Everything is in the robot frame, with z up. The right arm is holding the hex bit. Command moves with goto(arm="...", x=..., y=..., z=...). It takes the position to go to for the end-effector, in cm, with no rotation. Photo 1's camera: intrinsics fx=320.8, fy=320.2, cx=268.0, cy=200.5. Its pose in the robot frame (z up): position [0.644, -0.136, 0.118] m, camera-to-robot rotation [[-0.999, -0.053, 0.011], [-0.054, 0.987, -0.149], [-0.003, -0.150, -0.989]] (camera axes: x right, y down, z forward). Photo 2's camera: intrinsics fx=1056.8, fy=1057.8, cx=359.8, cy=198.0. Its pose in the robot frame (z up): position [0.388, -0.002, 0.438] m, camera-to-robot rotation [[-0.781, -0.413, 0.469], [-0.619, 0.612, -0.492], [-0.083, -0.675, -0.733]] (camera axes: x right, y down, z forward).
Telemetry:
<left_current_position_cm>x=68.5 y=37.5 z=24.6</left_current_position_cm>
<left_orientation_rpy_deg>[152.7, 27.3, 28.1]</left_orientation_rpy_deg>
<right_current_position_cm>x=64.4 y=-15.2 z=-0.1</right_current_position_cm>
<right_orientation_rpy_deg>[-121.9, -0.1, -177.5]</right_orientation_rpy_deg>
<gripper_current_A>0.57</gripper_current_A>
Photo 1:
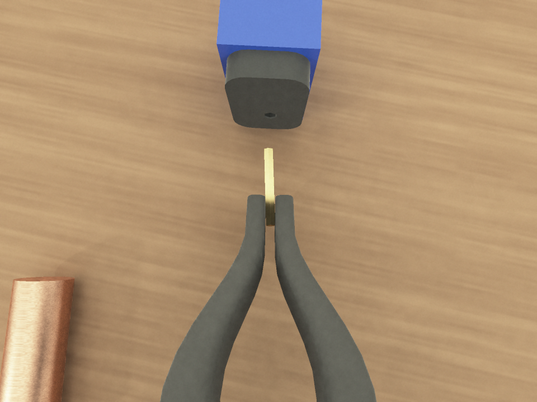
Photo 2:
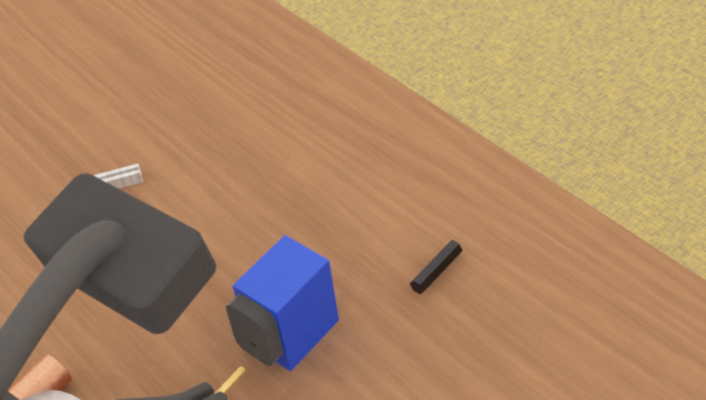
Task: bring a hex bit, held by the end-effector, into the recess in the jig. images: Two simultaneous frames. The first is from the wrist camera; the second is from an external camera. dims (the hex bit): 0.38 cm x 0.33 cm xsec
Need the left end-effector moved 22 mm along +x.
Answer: goto(arm="left", x=70.7, y=37.5, z=24.6)
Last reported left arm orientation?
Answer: [152.7, 27.3, 28.1]
